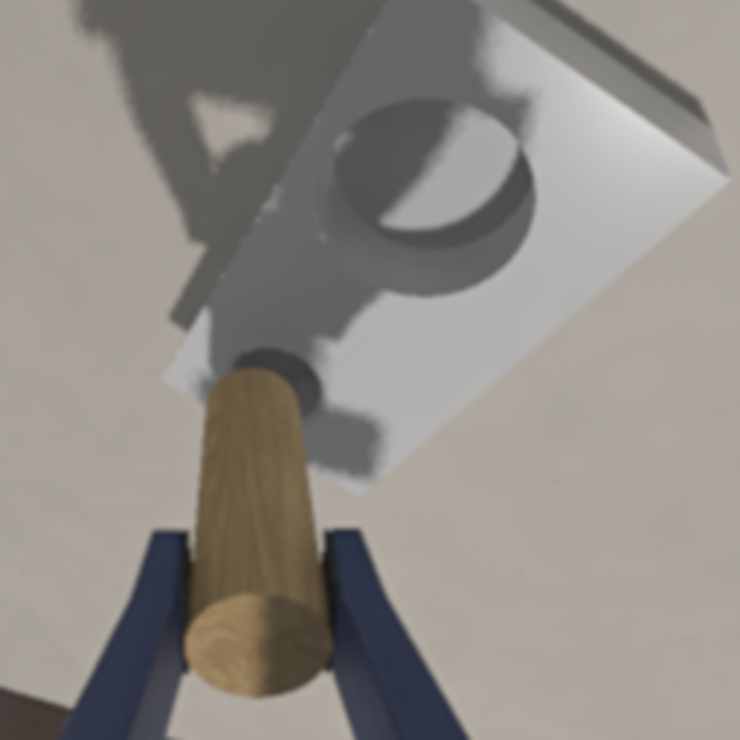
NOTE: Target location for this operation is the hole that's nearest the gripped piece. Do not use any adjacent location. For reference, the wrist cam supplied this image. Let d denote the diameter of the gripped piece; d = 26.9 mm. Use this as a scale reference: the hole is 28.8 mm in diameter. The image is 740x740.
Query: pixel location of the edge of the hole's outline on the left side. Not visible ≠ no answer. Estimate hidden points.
[230, 371]

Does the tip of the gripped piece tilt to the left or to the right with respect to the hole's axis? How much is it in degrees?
Left, 12 deg

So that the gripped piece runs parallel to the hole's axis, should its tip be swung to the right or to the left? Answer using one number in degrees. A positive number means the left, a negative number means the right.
-12

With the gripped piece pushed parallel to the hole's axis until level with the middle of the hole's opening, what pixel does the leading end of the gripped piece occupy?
[264, 381]

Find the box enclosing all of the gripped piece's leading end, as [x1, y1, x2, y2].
[205, 368, 297, 449]

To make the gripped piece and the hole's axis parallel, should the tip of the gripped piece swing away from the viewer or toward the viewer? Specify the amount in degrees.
Toward, 19 deg

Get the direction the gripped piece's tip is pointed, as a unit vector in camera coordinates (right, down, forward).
[0.01, -0.49, 0.87]

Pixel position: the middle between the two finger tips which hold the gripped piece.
[256, 573]

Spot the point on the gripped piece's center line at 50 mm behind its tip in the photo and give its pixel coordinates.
[254, 517]

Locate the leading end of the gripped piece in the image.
[251, 410]

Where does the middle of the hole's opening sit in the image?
[274, 389]

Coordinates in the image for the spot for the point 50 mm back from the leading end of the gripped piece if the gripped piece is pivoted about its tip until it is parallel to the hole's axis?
[192, 547]
